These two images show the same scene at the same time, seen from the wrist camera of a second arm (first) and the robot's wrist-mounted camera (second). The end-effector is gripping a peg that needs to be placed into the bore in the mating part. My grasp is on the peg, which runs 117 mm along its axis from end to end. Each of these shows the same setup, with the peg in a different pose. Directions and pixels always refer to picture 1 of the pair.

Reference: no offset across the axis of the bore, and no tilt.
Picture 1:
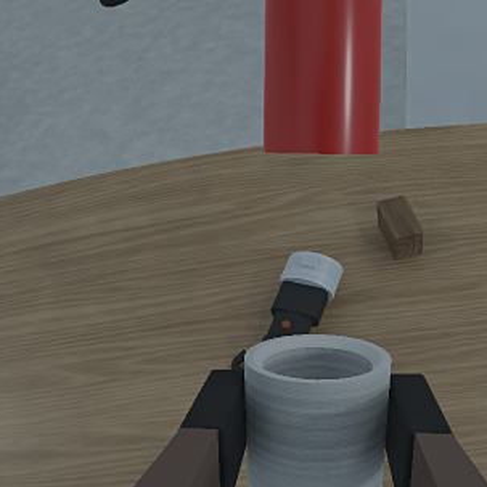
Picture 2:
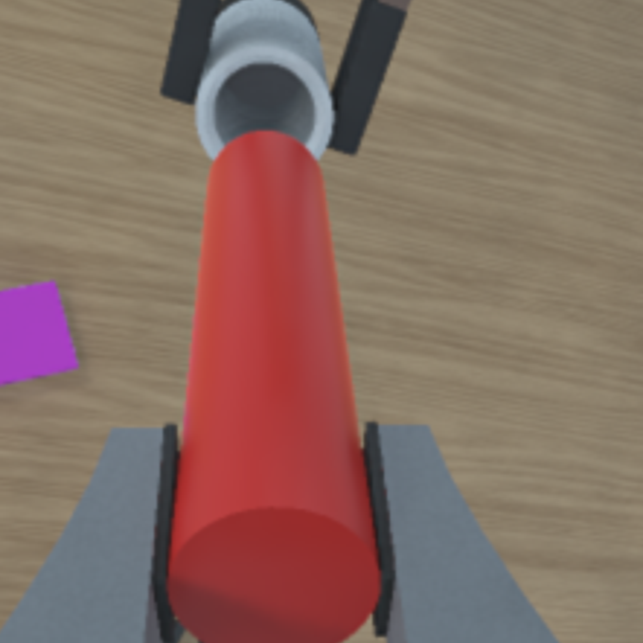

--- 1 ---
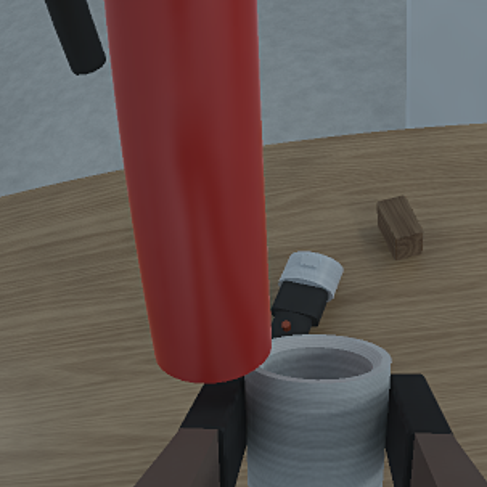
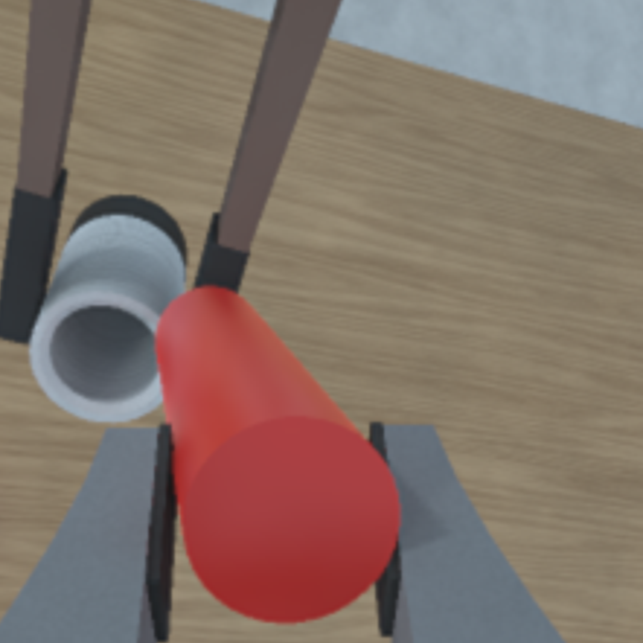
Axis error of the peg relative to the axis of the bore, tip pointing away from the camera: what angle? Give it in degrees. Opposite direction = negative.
17

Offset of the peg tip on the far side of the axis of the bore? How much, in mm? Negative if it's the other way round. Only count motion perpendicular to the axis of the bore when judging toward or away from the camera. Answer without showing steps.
-11.9
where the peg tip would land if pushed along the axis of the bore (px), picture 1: (214, 376)
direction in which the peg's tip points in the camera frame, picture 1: [0.01, 0.78, 0.63]

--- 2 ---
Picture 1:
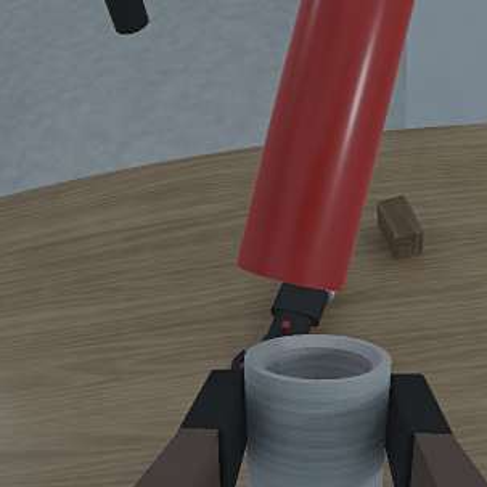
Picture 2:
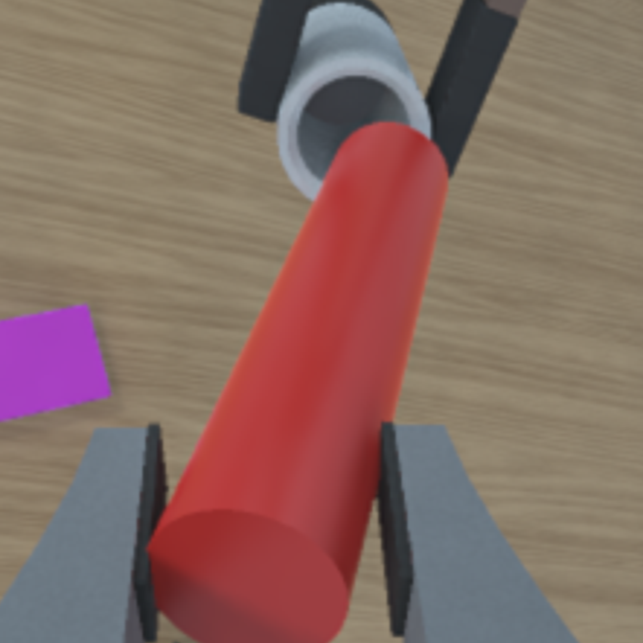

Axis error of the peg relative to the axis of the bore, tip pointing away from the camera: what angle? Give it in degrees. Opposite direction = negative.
-6

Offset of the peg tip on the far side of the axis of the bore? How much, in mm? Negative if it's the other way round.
1.1
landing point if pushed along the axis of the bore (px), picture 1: (289, 354)
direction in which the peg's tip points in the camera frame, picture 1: [-0.23, 0.94, 0.27]

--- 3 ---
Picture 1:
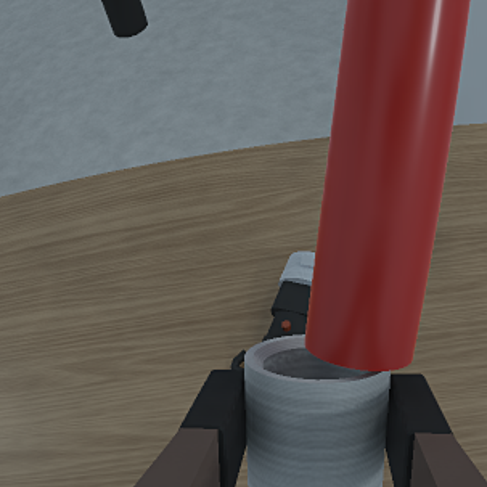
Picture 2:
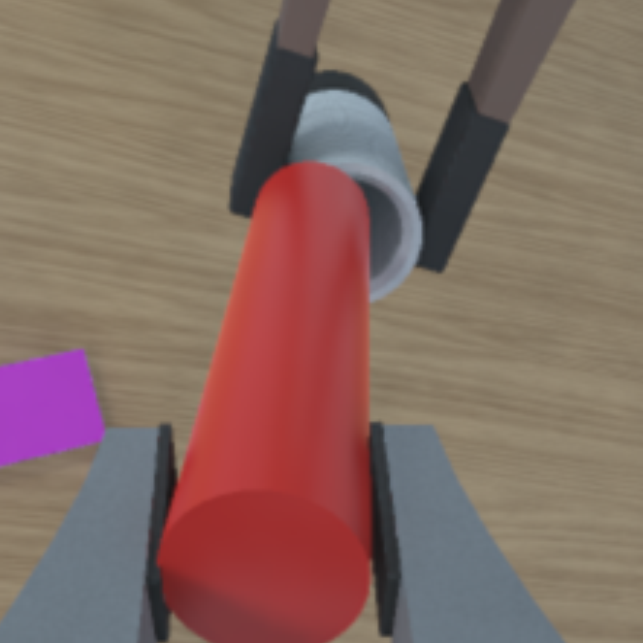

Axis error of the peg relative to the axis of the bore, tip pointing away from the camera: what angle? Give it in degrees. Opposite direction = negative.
2

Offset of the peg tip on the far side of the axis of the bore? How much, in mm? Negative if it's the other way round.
-2.7
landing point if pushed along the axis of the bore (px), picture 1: (358, 361)
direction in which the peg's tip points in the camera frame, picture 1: [-0.12, 0.91, 0.41]
